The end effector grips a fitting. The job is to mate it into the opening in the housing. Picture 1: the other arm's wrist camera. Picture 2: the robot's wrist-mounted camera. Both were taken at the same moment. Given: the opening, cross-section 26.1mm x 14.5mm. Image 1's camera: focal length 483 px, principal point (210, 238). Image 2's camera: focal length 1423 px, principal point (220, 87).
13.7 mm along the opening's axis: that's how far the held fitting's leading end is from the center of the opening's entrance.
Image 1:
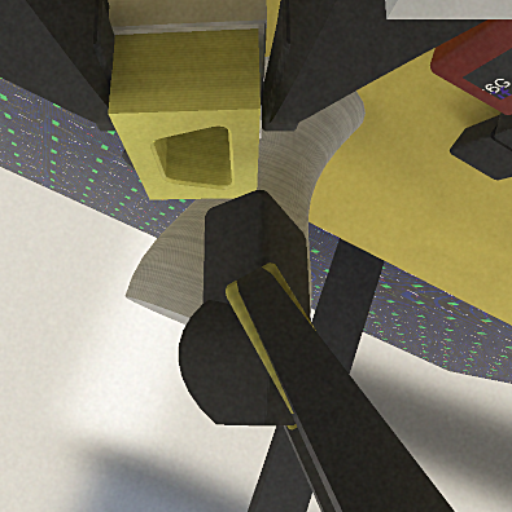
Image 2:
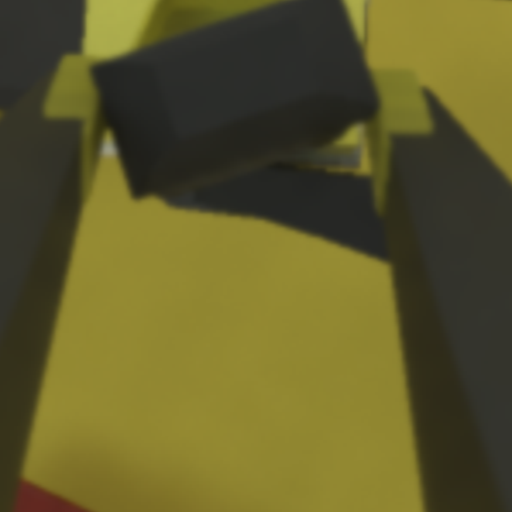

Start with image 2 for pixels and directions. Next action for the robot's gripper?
Turn the fitting 22° clockwise, as seen from its rear end. Move the fitting 2 mm left and 12 mm up in the image. Then guide it straight in.
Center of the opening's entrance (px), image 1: (194, 162)
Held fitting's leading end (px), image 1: (254, 220)
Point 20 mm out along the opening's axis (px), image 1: (192, 256)
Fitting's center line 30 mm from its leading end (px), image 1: (256, 384)
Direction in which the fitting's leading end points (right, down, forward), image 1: [0.02, -0.94, 0.34]
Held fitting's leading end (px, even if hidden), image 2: (234, 119)
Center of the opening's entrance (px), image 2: (223, 41)
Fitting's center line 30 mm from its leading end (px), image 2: (236, 86)
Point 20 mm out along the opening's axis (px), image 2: (218, 14)
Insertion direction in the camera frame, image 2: [0.03, 0.13, 0.99]
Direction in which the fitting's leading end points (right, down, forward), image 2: [0.00, 0.13, 0.99]
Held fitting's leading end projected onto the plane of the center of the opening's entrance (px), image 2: (237, 130)
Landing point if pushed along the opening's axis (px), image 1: (253, 155)
